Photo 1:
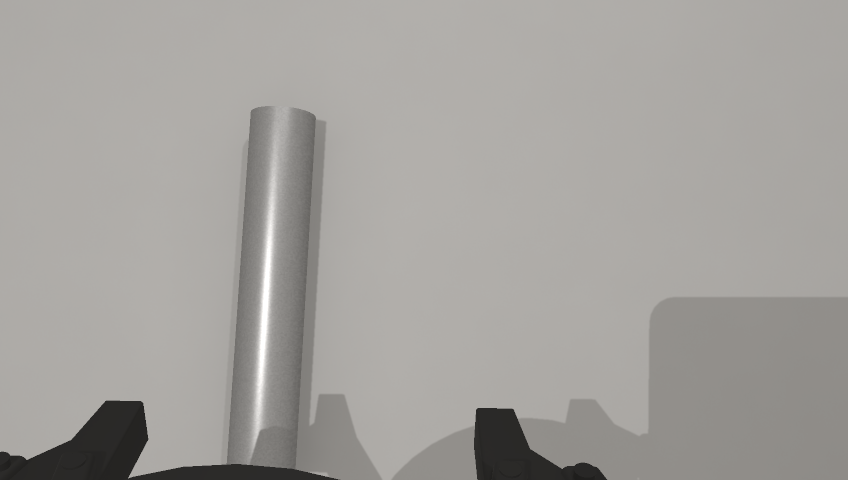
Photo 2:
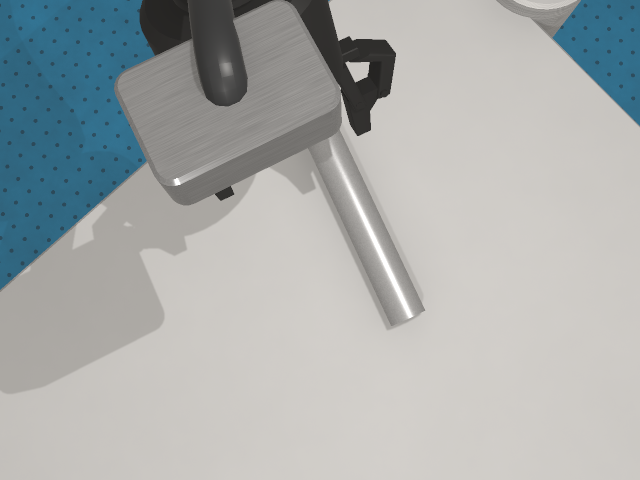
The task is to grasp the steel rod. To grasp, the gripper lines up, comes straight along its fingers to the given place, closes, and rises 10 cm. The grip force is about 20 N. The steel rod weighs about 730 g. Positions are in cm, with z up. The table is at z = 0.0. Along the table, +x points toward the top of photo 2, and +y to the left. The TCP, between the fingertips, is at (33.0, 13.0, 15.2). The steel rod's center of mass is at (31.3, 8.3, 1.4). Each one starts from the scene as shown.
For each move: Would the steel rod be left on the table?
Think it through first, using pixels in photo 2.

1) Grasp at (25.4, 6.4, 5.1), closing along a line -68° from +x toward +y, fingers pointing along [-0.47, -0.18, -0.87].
Open fingertips: (343, 320) and (446, 279)
Their height above the table: 5.1 cm
Way in: clear.
Between the pads: nothing. They close 2.5 cm short of it.
Answer: Yes.

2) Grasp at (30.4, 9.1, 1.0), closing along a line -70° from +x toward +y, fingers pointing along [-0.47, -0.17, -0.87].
Open fingertips: (304, 253) and (400, 217)
Their height above the table: 1.0 cm
Way in: clear.
The fingers overlap it by 2.3 cm from their tips.
Width at the pads: 2.7 cm
Once gripped, the pads press on it head-on.
Weight: about 730 g
Center of mass: (363, 222)
The pads can hold that.
Answer: No.

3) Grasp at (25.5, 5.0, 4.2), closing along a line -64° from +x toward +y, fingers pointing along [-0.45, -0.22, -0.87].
Open fingertips: (363, 322) and (461, 274)
Their height above the table: 4.2 cm
Way in: clear.
Between the pads: nothing. They close 1.3 cm short of it.
Answer: Yes.

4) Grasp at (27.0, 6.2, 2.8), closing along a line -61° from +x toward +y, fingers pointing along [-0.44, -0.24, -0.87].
Open fingertips: (346, 304) and (439, 253)
Their height above the table: 2.8 cm
Way in: clear.
The fingers overlap it by 0.3 cm from their tips.
They meet a corner or a slope.
That's too steep for friction to hold.
Answer: Yes.

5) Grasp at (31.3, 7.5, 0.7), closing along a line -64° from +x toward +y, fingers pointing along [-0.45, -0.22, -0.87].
Open fingertips: (326, 246) and (418, 202)
Their height above the table: 0.7 cm
Way in: clear.
The fingers overlap it by 2.7 cm from their tips.
Width at the pads: 2.7 cm
Once gripped, the pads press on it head-on.
Weight: about 730 g
Center of mass: (363, 222)
The pads can hold that.
Answer: No.

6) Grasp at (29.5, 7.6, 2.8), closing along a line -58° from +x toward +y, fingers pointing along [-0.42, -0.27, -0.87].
Open fingertips: (328, 273) and (418, 216)
Their height above the table: 2.8 cm
Way in: clear.
The fingers overlap it by 0.3 cm from their tips.
They meet a corner or a slope.
That's too steep for friction to hold.
Answer: Yes.

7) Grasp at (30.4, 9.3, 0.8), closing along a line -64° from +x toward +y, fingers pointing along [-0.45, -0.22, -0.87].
Open fingertips: (304, 257) and (396, 213)
Their height above the table: 0.8 cm
Way in: clear.
The fingers overlap it by 2.6 cm from their tips.
Width at the pads: 2.7 cm
Once gripped, the pads press on it head-on.
Weight: about 730 g
Center of mass: (363, 222)
The pads can hold that.
Answer: No.
